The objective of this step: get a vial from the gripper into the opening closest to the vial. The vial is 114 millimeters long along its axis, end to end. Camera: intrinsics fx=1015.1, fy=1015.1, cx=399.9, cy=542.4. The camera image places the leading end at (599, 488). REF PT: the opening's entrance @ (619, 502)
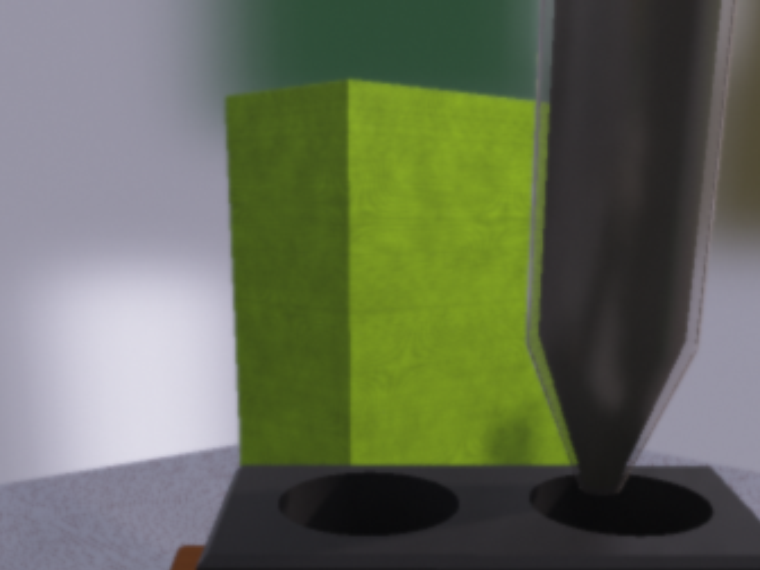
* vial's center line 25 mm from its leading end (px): (615, 279)
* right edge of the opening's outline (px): (713, 509)
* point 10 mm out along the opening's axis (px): (627, 420)
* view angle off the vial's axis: 71°
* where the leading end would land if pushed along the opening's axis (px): (599, 489)
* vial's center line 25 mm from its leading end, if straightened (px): (618, 279)
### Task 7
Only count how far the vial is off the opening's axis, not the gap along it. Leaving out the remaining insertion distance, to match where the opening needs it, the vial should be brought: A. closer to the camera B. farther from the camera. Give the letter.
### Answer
A
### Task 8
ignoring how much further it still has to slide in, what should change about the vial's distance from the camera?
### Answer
make it closer
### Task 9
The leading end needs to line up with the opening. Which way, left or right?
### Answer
right
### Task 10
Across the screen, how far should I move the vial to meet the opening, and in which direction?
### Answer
2.5 mm to the right
